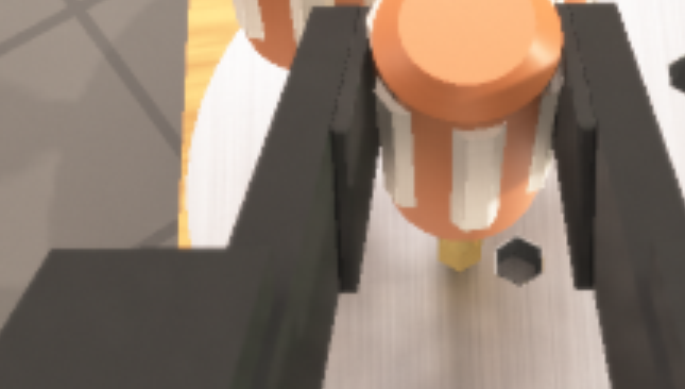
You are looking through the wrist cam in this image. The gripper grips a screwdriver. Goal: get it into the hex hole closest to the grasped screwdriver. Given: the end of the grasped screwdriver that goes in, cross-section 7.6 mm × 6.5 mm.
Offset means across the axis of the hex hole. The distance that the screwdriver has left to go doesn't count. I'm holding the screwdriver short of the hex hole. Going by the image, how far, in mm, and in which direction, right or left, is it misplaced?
9.5 mm, left

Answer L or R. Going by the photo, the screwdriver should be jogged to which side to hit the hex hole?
R

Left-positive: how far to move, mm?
-9.5 mm

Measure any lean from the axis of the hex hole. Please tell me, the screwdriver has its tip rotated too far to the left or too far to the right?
Too far to the right.

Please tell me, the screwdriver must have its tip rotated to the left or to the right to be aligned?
To the left.
